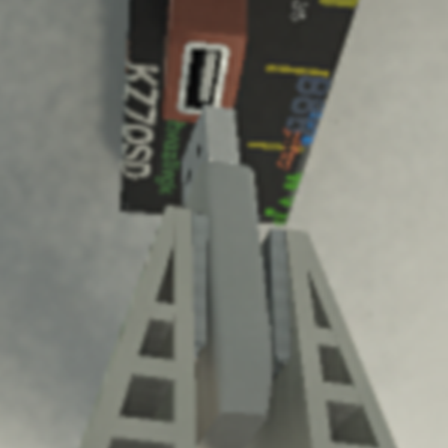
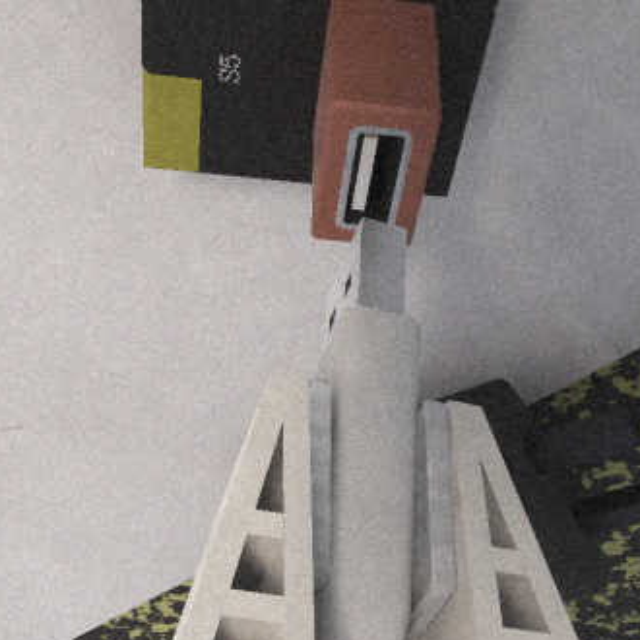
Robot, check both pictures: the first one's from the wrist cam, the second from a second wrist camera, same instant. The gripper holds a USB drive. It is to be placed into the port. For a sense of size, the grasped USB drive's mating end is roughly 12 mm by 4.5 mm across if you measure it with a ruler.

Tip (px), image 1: (207, 136)
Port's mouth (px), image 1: (202, 80)
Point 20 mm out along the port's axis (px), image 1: (200, 182)
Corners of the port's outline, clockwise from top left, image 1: (190, 46), (223, 50), (212, 111), (182, 108)
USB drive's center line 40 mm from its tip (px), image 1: (224, 383)
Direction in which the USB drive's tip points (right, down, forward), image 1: [-0.06, -0.84, 0.54]
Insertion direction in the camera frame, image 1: [0.00, -0.85, 0.53]
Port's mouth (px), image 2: (373, 181)
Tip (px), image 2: (365, 262)
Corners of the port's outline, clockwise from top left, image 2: (358, 131), (405, 136), (386, 227), (342, 222)
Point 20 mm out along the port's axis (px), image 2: (375, 332)
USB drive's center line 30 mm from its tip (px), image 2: (347, 530)
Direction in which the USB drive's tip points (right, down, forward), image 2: [0.06, -0.86, 0.51]
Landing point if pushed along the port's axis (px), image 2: (365, 180)
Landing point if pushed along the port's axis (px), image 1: (207, 81)
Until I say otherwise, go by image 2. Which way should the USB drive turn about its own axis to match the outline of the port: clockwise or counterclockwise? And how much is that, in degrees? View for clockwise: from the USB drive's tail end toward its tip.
Counterclockwise, 9.3°
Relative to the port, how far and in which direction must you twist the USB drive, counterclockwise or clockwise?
Twist it 9.3° counterclockwise.
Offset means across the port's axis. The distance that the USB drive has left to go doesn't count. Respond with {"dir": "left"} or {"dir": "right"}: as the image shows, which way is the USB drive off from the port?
{"dir": "left"}
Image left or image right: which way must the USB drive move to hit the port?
Image right
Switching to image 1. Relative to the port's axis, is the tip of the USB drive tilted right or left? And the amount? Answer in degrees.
Left, 3.3°
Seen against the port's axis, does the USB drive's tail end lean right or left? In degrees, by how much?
Right, 3.3°
